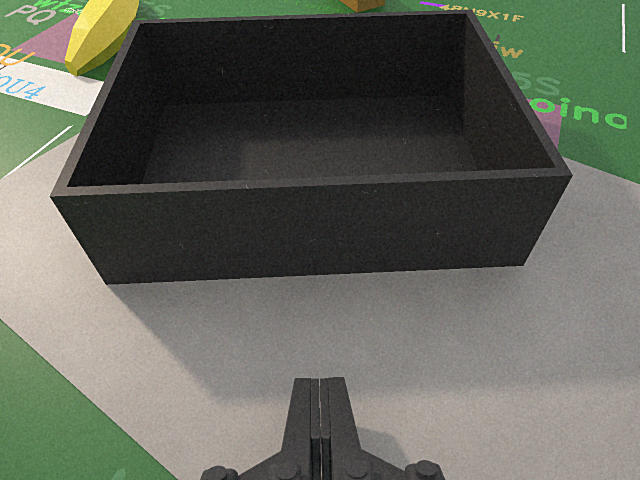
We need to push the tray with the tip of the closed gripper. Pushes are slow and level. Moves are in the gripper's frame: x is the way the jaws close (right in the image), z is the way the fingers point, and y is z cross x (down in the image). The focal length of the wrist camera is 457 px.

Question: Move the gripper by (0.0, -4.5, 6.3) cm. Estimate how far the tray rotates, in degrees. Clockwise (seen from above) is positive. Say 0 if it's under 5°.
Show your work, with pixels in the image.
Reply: The push goes from (319, 396) to (314, 216).
In the image, it goes mostly up.
The center of mass is at (310, 144). Projected to the push's height, it's at (310, 159).
The push's line passes through the center of mass.
Pushing up, through the center of mass, slides it with almost no turn.
Answer: 0

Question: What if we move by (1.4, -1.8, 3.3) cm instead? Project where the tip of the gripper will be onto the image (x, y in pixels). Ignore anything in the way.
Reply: (354, 302)
